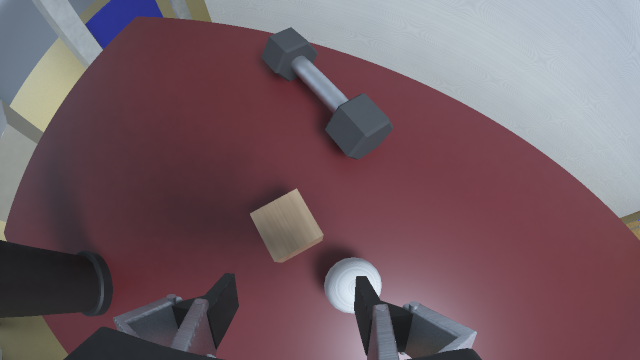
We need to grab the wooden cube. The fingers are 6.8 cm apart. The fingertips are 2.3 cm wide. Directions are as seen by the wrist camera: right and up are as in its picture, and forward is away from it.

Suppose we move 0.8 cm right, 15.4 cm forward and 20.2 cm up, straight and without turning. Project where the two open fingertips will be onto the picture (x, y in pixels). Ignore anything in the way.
[286, 67] and [342, 67]

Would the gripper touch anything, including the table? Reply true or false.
true

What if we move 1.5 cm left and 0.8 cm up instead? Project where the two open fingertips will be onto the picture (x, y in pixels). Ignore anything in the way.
[212, 276] and [328, 282]

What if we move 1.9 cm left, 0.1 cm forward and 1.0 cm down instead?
[210, 301] and [320, 308]

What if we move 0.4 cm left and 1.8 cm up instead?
[227, 261] and [347, 264]

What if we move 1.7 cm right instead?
[265, 293] and [384, 291]

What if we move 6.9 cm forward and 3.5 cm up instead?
[260, 215] and [344, 216]

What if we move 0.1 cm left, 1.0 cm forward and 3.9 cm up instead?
[235, 222] and [352, 224]

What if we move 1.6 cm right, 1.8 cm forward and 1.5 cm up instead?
[268, 258] and [377, 258]
